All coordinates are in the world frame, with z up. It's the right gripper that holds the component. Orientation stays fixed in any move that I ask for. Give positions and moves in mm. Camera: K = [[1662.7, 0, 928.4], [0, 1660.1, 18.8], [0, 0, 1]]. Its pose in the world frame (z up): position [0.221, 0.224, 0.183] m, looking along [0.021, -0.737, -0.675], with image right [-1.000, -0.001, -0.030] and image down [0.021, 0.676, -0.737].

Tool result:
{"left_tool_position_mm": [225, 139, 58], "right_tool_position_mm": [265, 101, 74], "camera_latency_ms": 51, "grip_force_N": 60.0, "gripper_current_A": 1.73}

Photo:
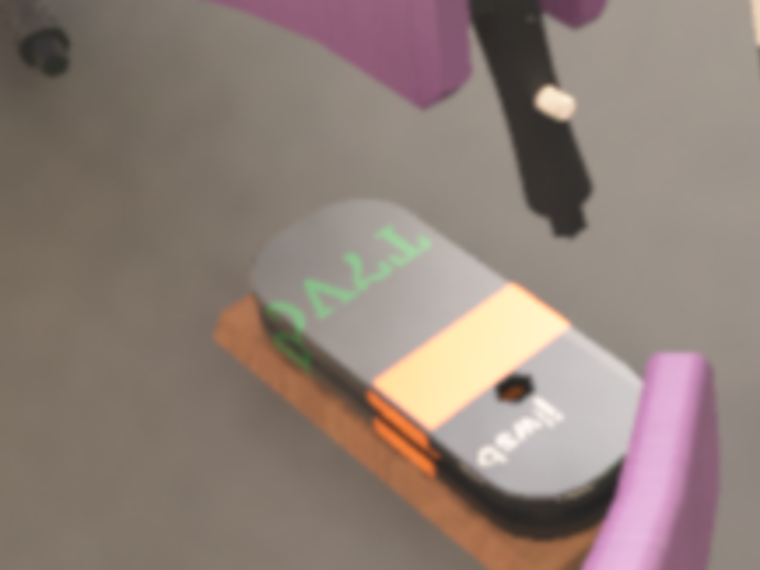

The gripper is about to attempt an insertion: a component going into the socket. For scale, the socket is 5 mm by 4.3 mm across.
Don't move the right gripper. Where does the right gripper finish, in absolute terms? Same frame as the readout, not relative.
[265, 101, 74]
